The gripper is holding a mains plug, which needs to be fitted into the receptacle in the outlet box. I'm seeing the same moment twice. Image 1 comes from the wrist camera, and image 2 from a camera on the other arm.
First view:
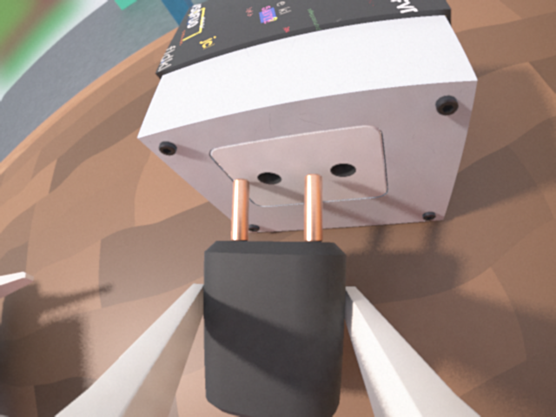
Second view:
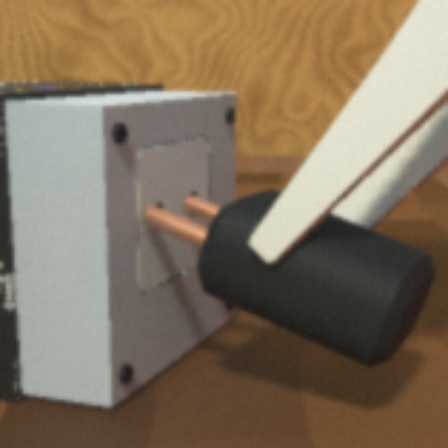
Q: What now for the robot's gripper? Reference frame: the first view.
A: Tilt the mains plug's rear end 3.2° to the left and 17.2° toward the viewer, pivoting on its leading end. Shift the mains plug 7 mm to the right and 1 mm toward the viewer. Then slide it straight in.

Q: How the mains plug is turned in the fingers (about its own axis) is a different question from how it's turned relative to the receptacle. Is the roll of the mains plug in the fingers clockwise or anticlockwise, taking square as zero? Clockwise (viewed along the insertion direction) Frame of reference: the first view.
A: Anticlockwise

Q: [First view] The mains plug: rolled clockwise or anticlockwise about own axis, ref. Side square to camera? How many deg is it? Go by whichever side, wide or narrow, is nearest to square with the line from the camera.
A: Anticlockwise, 20.4°
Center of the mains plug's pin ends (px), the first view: (276, 177)
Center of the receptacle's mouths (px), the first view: (305, 174)
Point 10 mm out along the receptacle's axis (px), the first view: (303, 211)
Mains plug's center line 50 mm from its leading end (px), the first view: (272, 376)
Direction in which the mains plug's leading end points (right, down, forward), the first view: [0.02, -0.99, 0.13]
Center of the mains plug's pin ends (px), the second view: (167, 208)
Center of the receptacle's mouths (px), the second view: (176, 210)
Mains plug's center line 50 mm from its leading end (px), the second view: (372, 296)
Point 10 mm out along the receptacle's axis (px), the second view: (216, 213)
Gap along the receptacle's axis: 1 mm
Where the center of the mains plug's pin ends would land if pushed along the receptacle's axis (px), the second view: (163, 207)
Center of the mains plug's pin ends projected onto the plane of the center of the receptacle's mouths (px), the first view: (276, 173)

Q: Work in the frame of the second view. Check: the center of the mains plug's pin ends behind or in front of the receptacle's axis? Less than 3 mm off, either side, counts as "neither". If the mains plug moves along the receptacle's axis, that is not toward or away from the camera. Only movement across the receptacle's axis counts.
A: In front

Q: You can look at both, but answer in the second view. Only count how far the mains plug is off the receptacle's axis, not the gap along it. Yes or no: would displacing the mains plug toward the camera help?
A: No
